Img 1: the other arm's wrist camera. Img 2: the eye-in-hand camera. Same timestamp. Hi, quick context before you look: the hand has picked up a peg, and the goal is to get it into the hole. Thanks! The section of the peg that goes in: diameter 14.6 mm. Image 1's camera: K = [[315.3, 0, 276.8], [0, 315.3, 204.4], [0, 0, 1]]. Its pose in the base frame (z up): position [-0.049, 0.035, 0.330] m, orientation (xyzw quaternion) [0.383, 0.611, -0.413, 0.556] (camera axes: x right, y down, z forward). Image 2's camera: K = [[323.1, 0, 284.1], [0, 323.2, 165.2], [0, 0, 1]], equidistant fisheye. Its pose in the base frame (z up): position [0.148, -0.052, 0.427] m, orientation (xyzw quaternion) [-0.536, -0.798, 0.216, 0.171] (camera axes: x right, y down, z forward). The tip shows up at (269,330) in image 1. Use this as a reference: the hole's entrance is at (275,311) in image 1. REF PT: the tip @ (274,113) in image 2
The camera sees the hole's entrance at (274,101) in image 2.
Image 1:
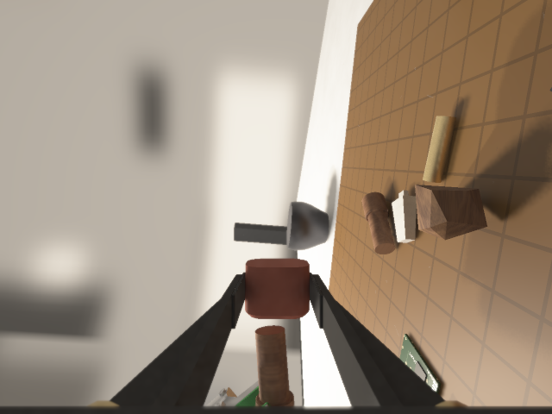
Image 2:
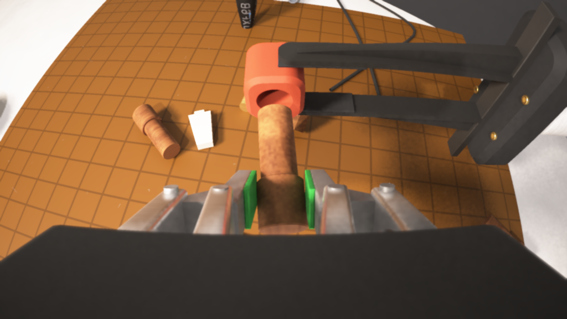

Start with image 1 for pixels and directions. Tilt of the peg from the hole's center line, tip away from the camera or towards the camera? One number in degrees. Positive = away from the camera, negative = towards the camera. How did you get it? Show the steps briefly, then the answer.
Tip at (269,330)
30 mm back along its center line: (274,394)
If it were straight, that would be at (269,392)
The difference has a component of 2.1 px towards the camera
At about 1.2 px/mm, that's 2.1 / 1.2 = 1.8 mm
Its back end leans asin(1.8 / 30) = 3° that way, so its tip points away from the camera
=> 3
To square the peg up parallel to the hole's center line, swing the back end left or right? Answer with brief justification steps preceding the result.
Tip at (269,330)
30 mm back along its center line: (274,394)
If it were straight, that would be at (269,392)
The difference has a component of 4.6 px right
At about 2.08 px/mm, that's 4.6 / 2.08 = 2.2 mm
Its back end leans asin(2.2 / 30) = 4° that way, so its tip points left
=> left
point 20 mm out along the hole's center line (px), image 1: (275,352)
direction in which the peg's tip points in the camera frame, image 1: [-0.07, -0.99, 0.08]
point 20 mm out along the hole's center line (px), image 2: (274,138)
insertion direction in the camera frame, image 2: [-0.02, -0.89, 0.46]
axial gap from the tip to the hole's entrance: 9.0 mm
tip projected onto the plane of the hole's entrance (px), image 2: (274,97)
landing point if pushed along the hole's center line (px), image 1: (269,311)
